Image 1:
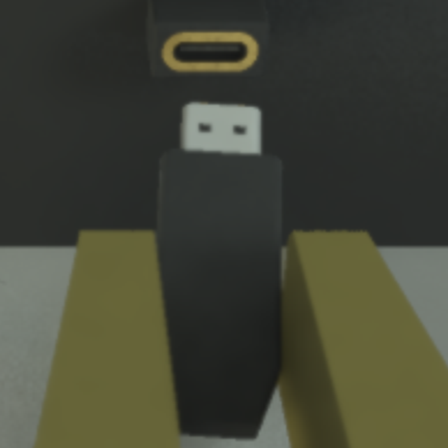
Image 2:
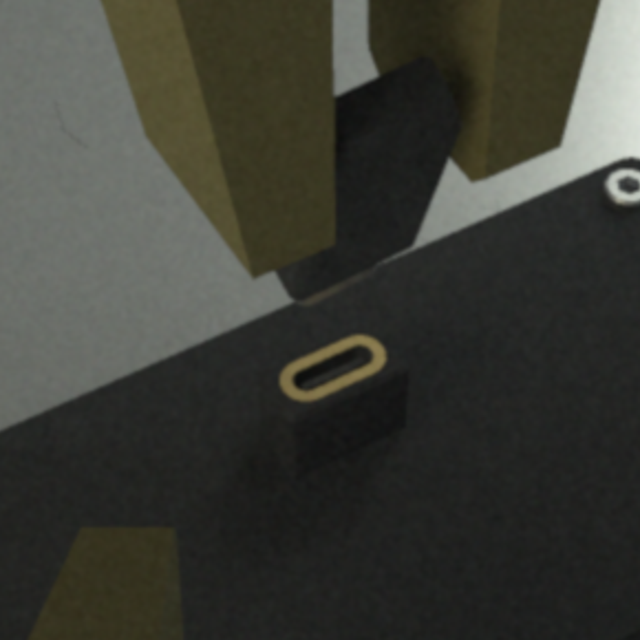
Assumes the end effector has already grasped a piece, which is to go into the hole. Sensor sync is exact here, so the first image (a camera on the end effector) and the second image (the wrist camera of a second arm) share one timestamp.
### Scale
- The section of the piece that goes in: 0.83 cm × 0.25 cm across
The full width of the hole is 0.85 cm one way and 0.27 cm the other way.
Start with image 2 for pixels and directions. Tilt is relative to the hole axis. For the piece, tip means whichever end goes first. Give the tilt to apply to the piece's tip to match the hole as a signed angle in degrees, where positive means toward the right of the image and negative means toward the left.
+6°
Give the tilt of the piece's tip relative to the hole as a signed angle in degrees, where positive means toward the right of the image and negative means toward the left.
-6°
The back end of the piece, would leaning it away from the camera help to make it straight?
Yes
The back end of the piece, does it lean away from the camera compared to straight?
No
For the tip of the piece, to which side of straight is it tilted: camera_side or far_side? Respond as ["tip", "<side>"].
["tip", "far_side"]
